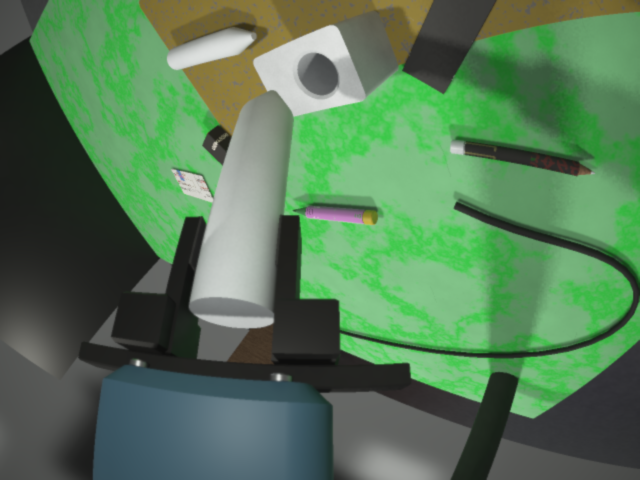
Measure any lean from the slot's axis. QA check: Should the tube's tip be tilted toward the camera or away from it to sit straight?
The tip should be tilted 22° toward the camera.
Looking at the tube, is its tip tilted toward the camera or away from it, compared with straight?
away
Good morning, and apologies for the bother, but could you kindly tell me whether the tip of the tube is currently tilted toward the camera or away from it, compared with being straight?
Away
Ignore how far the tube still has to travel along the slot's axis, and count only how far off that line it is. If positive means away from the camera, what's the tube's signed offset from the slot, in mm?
+3.9 mm
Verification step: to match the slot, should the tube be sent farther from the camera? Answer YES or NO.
NO
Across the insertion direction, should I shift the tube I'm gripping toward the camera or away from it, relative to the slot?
I should shift it toward the camera.
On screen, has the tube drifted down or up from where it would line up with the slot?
Up
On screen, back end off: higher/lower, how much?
Lower, 21°
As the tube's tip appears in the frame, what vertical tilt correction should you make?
Tip tilted down
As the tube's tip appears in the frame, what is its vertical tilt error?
Tip tilted up
